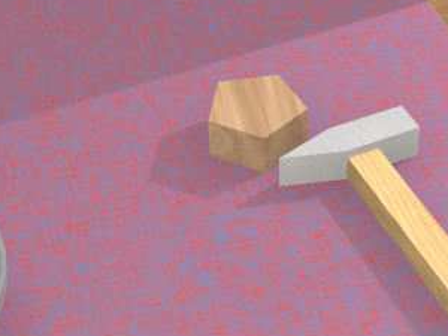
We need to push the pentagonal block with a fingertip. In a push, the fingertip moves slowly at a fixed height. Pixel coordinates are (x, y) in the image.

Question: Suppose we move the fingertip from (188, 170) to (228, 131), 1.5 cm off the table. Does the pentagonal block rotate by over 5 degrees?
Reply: Yes
